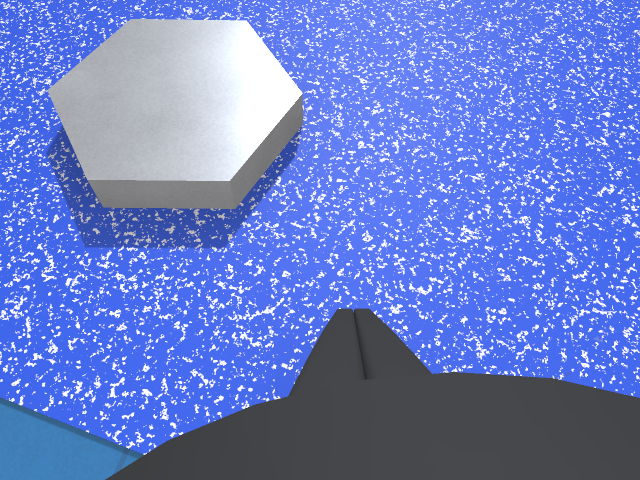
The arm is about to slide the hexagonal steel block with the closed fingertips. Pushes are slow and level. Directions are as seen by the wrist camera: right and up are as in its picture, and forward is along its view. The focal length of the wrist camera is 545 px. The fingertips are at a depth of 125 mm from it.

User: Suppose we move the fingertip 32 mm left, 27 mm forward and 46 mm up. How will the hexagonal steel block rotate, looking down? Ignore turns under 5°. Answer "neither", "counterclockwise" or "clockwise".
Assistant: neither

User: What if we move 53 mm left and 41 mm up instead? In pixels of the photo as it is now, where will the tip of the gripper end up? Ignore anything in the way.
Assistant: (119, 152)
